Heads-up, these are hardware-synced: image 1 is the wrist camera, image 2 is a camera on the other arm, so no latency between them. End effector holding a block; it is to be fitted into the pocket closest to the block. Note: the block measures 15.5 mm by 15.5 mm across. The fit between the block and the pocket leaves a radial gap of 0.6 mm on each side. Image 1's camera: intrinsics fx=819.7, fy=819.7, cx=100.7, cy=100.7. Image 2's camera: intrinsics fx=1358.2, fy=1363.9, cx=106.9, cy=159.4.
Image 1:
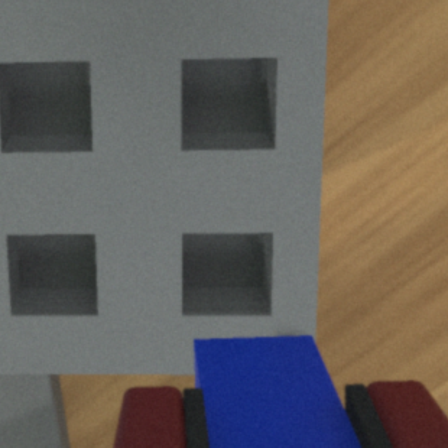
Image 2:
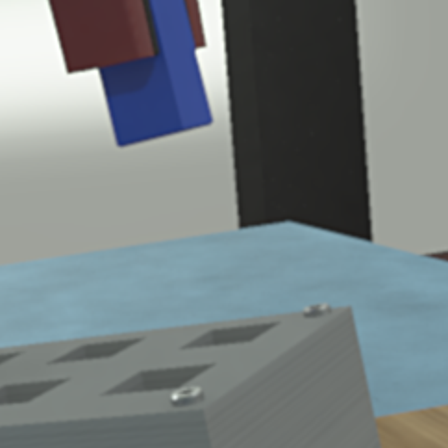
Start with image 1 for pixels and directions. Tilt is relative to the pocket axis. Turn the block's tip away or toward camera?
toward
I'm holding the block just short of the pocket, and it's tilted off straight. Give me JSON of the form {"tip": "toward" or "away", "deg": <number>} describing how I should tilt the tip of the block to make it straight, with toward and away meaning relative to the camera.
{"tip": "toward", "deg": 2}
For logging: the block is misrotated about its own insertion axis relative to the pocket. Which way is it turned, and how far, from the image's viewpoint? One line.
counterclockwise 2 degrees
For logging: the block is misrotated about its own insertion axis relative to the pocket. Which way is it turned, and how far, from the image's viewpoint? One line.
counterclockwise 2 degrees
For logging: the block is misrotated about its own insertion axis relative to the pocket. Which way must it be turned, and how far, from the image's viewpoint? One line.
clockwise 2 degrees
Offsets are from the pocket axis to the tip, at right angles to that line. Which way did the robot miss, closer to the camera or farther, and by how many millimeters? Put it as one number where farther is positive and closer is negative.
-4 mm
